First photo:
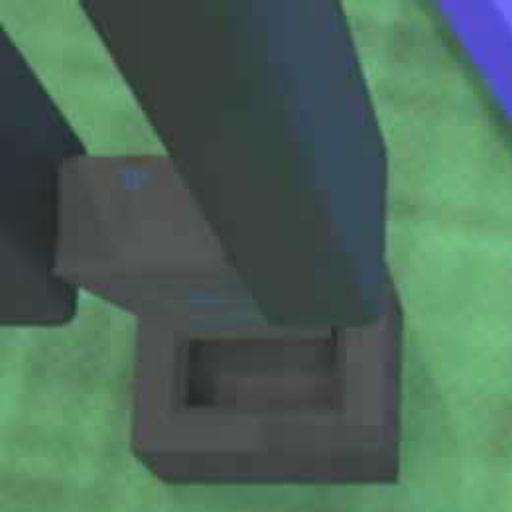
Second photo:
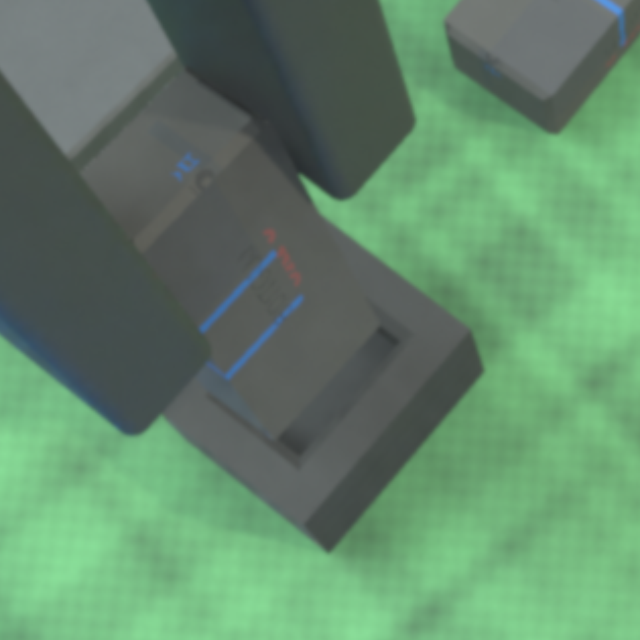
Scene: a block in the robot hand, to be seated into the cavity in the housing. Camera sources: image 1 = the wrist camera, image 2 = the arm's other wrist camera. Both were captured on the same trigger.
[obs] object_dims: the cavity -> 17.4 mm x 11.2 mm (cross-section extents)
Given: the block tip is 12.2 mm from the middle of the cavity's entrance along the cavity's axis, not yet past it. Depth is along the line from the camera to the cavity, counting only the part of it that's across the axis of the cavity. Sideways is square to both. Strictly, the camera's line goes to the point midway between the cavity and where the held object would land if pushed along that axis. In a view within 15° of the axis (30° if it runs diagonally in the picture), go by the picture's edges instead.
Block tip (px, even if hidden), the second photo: (295, 360)
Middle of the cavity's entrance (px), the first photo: (259, 356)

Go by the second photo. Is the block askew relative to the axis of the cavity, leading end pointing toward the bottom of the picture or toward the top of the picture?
Down

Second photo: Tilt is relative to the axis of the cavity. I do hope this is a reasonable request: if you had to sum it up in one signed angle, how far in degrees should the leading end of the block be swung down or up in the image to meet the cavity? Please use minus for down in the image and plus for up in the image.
+9°

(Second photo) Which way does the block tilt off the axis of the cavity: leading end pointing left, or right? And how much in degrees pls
6 deg right

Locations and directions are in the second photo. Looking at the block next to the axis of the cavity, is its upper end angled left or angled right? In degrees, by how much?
6 deg left

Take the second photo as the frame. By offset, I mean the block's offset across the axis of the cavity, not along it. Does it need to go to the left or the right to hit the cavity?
left
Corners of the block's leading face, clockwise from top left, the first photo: (190, 254), (324, 252), (324, 331), (190, 333)
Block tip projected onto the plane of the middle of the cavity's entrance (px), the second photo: (318, 396)
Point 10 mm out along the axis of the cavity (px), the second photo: (291, 334)
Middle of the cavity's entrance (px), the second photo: (310, 365)
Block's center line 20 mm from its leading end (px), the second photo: (229, 260)
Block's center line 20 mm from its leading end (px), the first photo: (201, 253)
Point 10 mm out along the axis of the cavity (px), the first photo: (240, 326)
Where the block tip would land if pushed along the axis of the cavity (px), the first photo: (279, 331)
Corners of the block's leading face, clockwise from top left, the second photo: (313, 289), (371, 330), (276, 434), (218, 390)
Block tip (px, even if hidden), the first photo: (257, 292)

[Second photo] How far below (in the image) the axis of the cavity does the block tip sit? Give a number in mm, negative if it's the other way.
3.6

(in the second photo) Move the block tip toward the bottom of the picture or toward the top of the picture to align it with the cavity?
Up
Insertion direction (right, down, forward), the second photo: [0.00, 0.20, 0.98]

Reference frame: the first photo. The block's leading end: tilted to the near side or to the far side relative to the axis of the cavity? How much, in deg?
7 deg to the far side

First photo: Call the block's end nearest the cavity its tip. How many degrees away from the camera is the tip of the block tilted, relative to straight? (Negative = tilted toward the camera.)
7°

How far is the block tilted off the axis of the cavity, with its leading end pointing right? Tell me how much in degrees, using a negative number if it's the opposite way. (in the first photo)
8

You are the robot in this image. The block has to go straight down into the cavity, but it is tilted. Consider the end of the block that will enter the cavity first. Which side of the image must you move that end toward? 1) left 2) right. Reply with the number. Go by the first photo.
1
